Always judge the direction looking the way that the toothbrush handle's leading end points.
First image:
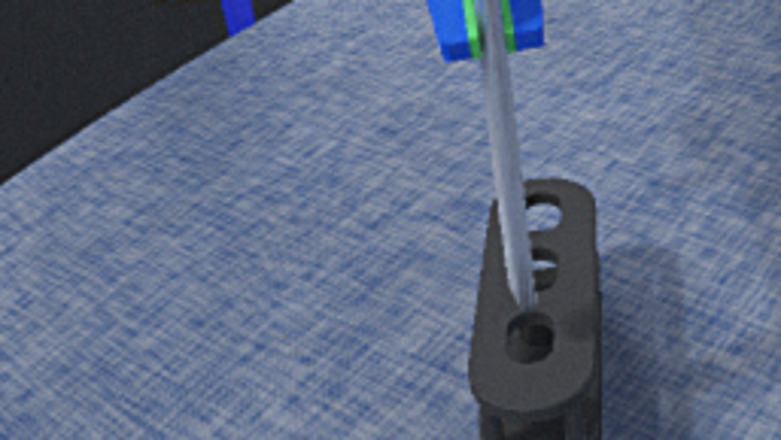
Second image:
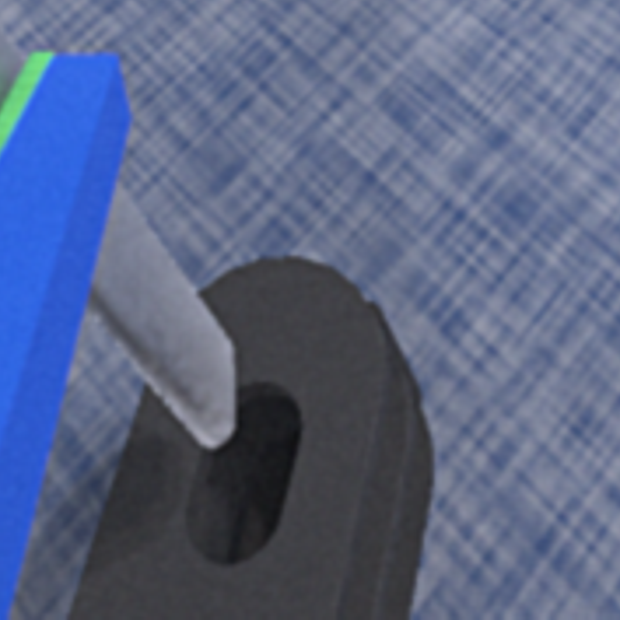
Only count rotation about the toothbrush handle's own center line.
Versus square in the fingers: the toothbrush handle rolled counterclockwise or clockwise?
counterclockwise
